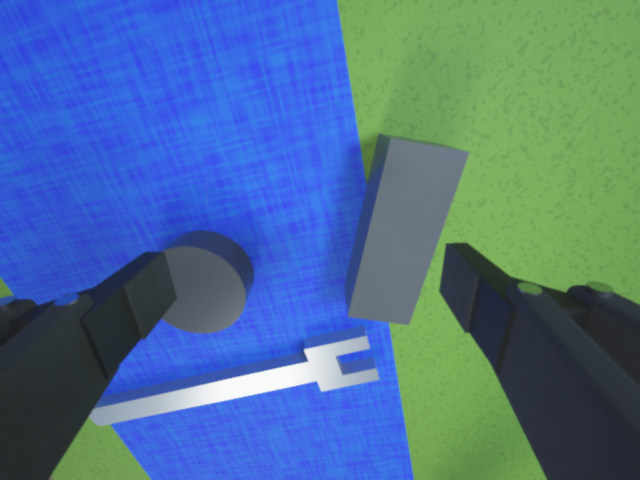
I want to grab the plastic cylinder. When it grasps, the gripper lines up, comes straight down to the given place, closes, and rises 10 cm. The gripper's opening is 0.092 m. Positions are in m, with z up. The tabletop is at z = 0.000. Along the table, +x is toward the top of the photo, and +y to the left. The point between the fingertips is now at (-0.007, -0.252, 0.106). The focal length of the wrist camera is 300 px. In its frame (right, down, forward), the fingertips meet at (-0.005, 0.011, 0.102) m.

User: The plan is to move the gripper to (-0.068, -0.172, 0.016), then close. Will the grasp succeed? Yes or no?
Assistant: Yes
